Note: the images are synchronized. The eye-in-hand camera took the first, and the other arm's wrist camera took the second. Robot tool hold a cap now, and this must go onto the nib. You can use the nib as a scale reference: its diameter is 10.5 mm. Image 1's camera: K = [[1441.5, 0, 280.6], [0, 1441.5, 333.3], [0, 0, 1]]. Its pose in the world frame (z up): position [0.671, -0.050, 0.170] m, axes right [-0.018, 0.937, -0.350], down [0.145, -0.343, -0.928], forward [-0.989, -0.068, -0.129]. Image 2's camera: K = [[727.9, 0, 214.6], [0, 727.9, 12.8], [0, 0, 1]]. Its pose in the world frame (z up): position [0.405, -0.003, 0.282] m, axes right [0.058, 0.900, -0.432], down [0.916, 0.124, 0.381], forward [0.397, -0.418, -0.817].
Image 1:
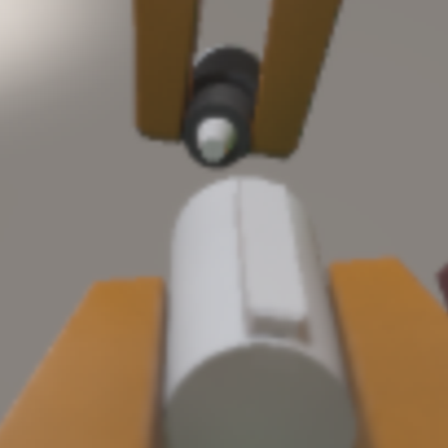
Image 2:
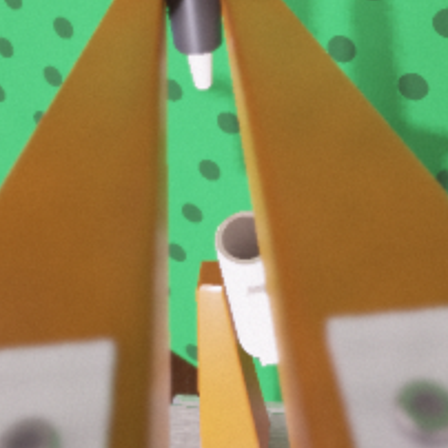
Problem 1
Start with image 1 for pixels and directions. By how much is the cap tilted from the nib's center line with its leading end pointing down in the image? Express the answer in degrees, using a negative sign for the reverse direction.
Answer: -6
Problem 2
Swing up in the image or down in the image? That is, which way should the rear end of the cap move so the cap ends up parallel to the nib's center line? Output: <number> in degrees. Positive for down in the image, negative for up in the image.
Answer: -6
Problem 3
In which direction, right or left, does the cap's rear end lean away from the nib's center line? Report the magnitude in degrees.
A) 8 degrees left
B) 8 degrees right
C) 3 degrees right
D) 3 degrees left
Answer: C
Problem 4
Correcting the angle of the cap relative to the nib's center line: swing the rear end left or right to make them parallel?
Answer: left
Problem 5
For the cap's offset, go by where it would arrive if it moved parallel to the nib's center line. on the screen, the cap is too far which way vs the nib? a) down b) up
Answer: a
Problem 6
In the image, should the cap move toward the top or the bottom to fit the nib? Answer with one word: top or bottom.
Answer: top
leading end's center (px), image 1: (243, 245)
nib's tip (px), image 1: (212, 149)
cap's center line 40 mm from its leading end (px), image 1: (258, 417)
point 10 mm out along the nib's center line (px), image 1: (209, 163)
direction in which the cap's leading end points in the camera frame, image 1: [-0.05, -0.40, 0.92]
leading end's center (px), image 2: (246, 237)
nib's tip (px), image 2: (203, 83)
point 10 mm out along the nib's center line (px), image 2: (208, 122)
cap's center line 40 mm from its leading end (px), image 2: (264, 325)
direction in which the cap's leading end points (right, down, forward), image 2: [-0.15, -0.78, -0.61]
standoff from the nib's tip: 46.7 mm
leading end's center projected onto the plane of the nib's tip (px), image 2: (231, 78)
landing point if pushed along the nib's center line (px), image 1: (253, 160)
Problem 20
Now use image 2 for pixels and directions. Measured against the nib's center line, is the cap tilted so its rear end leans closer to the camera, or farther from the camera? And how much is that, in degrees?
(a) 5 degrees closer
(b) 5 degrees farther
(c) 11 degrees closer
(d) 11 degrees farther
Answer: b
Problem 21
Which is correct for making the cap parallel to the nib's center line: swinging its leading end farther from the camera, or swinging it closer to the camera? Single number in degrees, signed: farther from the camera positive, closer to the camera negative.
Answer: 5
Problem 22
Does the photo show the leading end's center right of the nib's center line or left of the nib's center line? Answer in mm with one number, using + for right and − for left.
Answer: 5.7
